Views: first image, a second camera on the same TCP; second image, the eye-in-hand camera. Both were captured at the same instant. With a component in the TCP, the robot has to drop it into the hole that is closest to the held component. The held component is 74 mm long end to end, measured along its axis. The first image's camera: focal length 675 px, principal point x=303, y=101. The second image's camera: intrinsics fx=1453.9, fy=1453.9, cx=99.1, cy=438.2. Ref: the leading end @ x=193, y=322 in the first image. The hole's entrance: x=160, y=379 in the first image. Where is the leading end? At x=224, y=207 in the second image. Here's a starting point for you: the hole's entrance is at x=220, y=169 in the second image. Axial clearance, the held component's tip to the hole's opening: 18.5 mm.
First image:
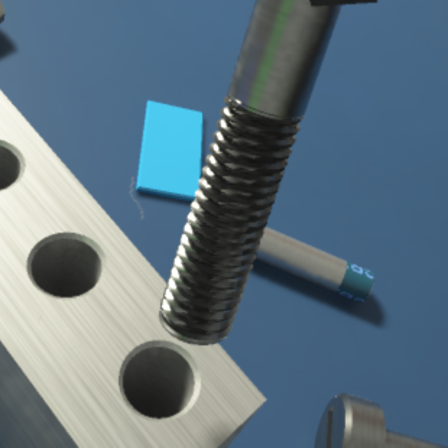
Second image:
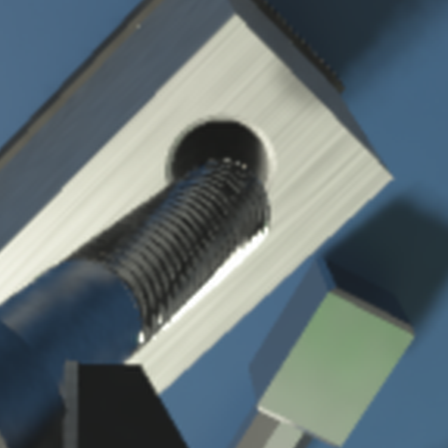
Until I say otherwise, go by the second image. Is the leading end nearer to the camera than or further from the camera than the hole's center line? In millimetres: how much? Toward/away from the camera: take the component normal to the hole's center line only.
1 mm nearer
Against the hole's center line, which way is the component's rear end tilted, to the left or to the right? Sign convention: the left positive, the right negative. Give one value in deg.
24
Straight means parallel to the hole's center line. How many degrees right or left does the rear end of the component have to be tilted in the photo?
24° right.
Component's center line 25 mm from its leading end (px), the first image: x=239, y=182
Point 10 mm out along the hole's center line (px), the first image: x=175, y=352
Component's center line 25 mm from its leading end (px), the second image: x=139, y=275
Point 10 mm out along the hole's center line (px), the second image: x=226, y=191
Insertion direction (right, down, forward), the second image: [0.00, -0.44, 0.90]
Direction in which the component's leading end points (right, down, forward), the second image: [0.42, -0.41, 0.81]
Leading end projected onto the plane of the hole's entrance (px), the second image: x=213, y=164
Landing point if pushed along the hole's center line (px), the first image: x=164, y=374
